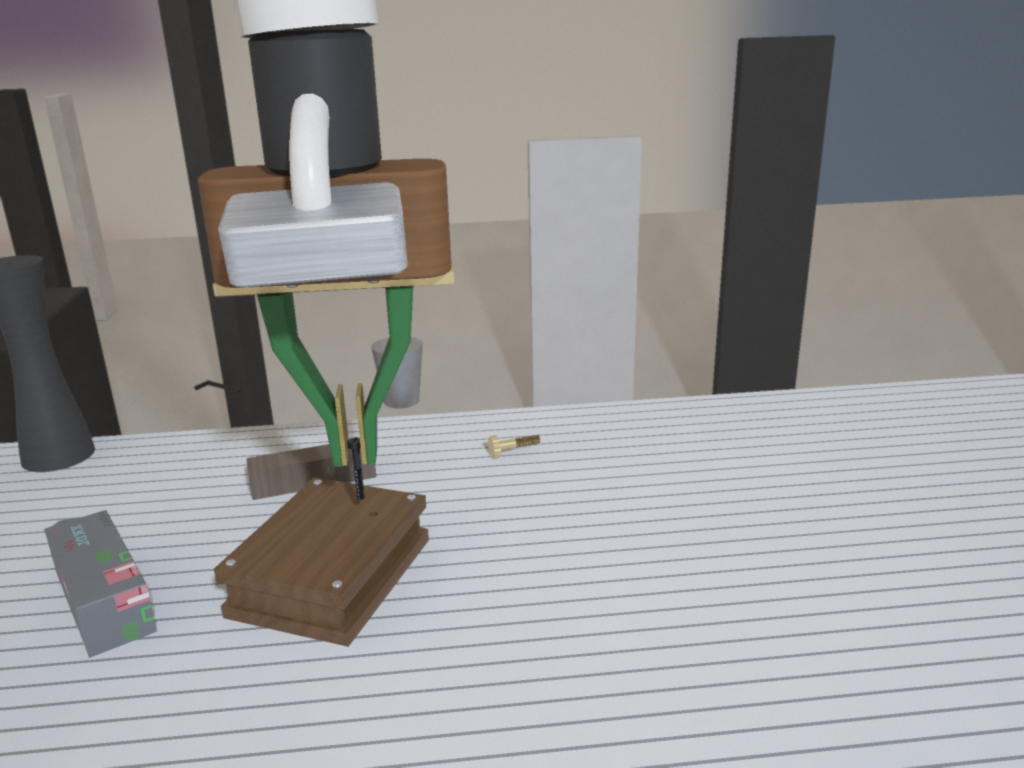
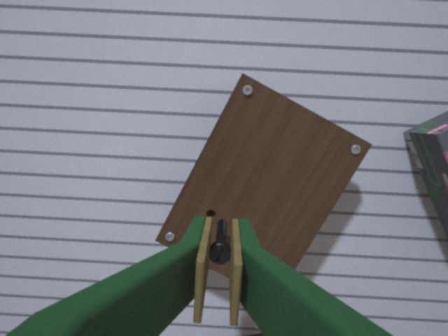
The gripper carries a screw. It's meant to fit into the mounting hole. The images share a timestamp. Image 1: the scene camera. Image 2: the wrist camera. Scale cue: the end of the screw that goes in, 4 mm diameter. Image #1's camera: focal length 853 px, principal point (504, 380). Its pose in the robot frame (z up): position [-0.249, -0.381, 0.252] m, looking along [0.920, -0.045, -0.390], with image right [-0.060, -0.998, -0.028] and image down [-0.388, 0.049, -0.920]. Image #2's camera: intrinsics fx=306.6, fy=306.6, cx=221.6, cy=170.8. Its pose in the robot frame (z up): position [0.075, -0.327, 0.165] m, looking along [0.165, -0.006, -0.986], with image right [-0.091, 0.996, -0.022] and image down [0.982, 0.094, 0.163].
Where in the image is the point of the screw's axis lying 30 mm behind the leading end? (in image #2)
(220, 252)
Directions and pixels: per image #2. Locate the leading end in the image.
(222, 223)
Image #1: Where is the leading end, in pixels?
(360, 498)
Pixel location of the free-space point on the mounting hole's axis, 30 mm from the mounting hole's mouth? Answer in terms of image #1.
(368, 460)
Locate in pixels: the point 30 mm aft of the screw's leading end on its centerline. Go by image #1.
(355, 443)
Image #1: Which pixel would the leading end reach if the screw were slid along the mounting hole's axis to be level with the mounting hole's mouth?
(362, 513)
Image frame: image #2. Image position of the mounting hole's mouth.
(211, 214)
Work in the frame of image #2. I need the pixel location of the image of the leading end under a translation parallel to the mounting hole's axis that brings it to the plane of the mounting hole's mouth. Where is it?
(222, 216)
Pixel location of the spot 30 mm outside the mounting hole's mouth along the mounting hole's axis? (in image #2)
(206, 238)
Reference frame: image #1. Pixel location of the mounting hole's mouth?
(373, 514)
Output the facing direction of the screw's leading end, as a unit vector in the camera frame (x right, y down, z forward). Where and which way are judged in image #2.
[0.02, -0.17, 0.99]
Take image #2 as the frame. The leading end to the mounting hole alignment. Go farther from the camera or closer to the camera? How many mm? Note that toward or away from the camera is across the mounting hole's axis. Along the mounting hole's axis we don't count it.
closer, 1 mm
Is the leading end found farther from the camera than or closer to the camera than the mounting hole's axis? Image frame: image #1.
farther
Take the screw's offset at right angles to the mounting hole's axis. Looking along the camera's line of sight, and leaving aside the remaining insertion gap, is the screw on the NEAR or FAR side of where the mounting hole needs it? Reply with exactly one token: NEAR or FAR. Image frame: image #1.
FAR
